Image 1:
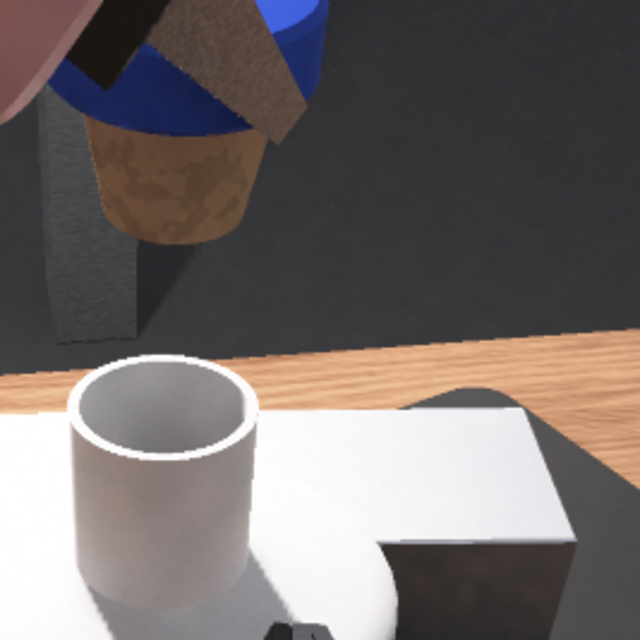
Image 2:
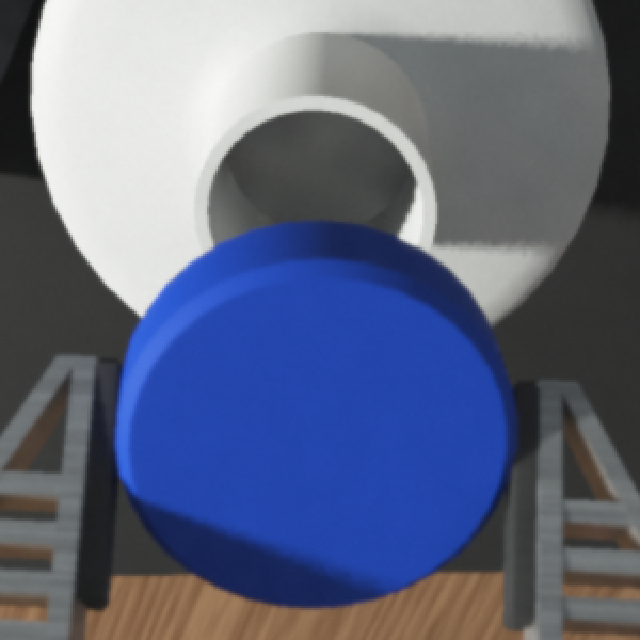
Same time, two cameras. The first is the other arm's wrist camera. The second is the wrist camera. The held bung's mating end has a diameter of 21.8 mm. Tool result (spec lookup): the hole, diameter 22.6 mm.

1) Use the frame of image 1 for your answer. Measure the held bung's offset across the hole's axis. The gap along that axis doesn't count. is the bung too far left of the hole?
no
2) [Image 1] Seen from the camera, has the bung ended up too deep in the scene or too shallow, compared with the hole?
Too deep
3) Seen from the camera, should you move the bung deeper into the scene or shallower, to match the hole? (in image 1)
Shallower
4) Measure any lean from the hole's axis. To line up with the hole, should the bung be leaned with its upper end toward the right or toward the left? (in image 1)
Its upper end should be leaned toward the left.
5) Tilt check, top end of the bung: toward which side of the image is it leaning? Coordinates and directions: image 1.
Right
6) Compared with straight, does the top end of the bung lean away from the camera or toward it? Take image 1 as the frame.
toward
